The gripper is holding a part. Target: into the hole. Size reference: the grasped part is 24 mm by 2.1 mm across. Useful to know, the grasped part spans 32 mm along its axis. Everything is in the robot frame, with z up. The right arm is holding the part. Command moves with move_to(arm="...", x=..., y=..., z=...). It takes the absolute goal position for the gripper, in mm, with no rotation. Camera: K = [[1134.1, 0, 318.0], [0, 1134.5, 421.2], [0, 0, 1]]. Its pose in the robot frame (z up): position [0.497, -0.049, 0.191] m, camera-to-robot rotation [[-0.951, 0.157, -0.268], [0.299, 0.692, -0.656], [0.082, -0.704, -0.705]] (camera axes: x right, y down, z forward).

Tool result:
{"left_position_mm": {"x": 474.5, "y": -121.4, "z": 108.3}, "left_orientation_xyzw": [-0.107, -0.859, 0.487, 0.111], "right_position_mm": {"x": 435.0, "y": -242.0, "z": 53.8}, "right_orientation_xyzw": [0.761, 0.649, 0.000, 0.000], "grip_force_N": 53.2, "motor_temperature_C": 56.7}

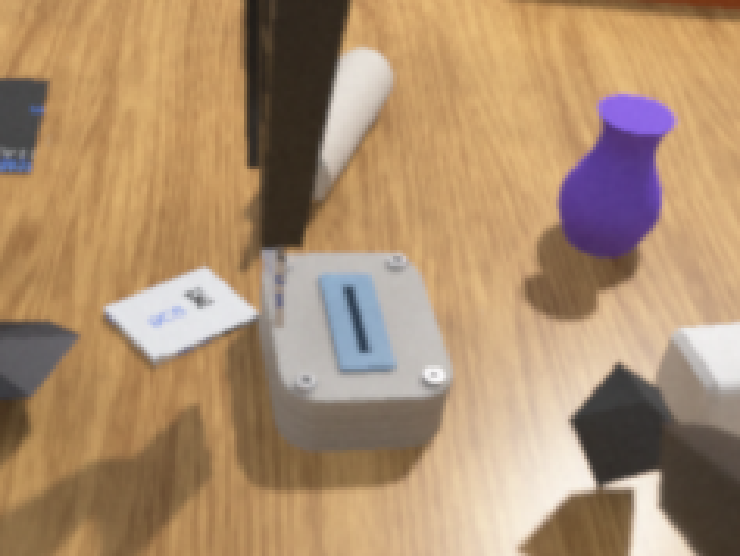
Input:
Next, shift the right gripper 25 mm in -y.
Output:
move_to(arm="right", x=435.0, y=-267.0, z=53.8)

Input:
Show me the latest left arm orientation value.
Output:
[-0.107, -0.859, 0.487, 0.111]

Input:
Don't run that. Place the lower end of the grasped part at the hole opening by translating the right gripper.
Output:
move_to(arm="right", x=414.4, y=-239.3, z=44.2)
